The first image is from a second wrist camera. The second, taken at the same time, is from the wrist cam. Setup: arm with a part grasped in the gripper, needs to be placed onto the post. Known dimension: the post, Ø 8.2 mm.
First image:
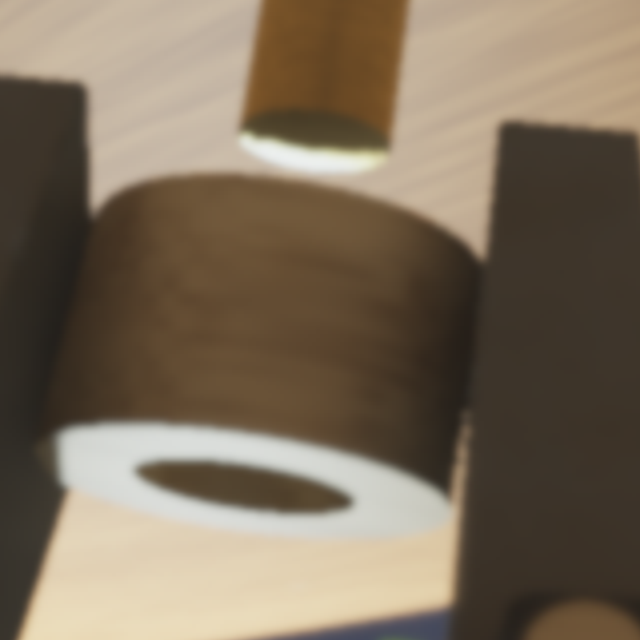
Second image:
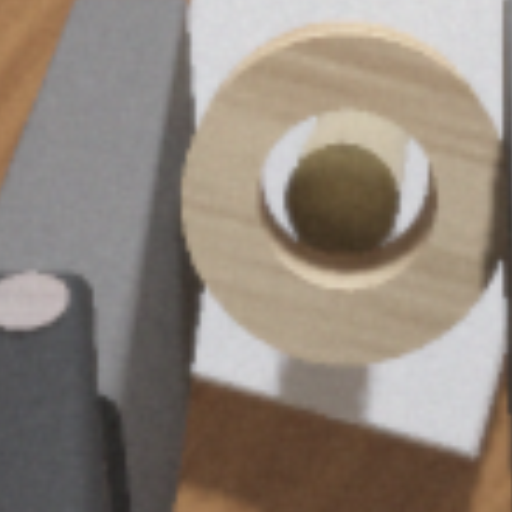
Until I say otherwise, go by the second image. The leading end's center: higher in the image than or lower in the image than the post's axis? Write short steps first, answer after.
Leading end at (345,172), post at (341,201)
Gap along the axis ≈ 5.1 mm
Pushed straight on, it lands at (348,162)
Its miss has a component of 39.1 px toward the top of the picture
Scale that way ≈ 14.16 px/mm
Offset = 39.1 / 14.16 = 2.8 mm
So: Higher
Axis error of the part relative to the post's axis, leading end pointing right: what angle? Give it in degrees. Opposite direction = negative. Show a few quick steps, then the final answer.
Leading end at (345,172)
10 mm back along its center line: (346,193)
If it were straight, that would be at (338,194)
The difference has a component of 8.3 px right
At about 15.6 px/mm, that's 8.3 / 15.6 = 0.5 mm
Its back end leans asin(0.5 / 10) = 3° that way, so its leading end points left
So: -3
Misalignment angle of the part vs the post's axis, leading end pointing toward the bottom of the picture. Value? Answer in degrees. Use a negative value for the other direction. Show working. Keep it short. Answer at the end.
Leading end at (345,172)
10 mm back along its center line: (346,193)
If it were straight, that would be at (338,194)
The difference has a component of 0.6 px toward the top of the picture
At about 15.58 px/mm, that's 0.6 / 15.58 = 0.0 mm
Its back end leans asin(0.0 / 10) = 0° that way
So: 0
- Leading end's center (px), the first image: (295,246)
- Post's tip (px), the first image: (315,140)
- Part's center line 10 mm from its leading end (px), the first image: (256,430)
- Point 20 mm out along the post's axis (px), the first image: (258,517)
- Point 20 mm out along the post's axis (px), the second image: (327,250)
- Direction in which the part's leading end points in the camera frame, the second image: [0.01, -0.01, 1.00]
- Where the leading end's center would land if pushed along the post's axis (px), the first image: (308,159)
